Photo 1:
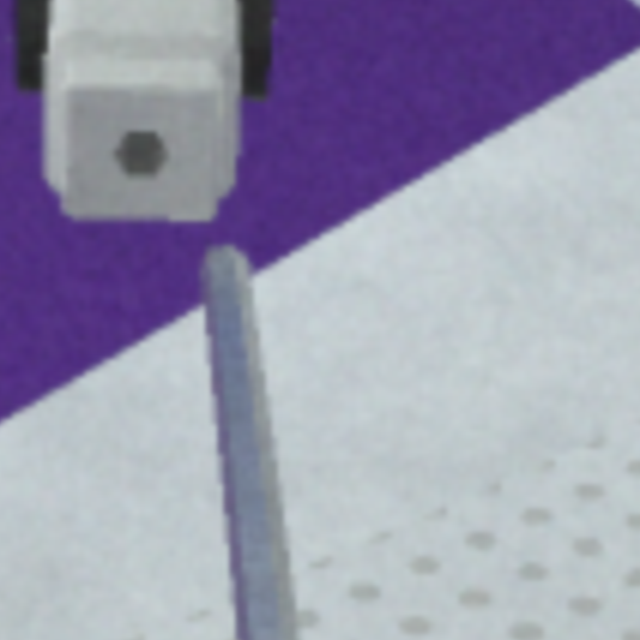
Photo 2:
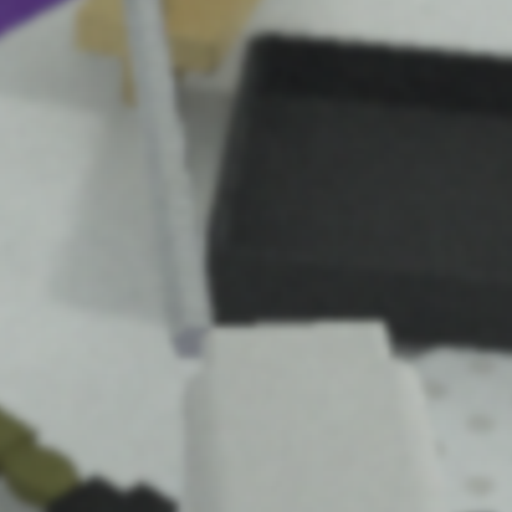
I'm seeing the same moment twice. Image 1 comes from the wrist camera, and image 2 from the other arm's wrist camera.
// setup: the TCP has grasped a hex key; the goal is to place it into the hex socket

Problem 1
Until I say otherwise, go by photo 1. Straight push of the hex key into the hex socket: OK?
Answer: Not yet. Tilt the hex key's rear end 2° to the left, pivoting on its leading end. Turn it 14° clockwise, as seen from its rear end. Move the hex key 6 mm to the left and 4 mm nearer to the camera. Then push it straight in.
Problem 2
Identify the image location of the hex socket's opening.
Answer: [141, 154]
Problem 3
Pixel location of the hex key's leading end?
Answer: [224, 264]
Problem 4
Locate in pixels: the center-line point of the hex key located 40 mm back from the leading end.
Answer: [262, 587]
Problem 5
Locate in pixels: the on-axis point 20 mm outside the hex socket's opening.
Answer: [138, 282]
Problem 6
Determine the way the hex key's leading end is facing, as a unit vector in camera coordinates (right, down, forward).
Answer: [0.05, -0.48, 0.87]
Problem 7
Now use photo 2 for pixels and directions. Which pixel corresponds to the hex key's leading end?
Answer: [193, 342]
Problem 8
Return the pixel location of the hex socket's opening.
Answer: [292, 392]
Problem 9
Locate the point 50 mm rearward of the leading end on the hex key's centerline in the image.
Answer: [144, 20]
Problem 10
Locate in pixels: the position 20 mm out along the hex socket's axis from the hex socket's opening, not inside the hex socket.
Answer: [269, 228]
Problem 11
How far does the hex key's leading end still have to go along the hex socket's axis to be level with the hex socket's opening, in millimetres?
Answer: 11 mm
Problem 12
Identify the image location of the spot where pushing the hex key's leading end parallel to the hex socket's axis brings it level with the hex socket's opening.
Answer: [200, 436]
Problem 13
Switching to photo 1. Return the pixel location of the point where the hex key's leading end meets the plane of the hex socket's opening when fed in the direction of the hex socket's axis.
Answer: [221, 197]
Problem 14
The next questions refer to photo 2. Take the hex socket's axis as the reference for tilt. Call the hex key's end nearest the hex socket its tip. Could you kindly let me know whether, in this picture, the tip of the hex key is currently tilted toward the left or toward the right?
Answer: The tip is tilted toward the right.
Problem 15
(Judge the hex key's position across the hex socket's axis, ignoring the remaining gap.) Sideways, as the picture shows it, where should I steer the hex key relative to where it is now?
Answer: Further right
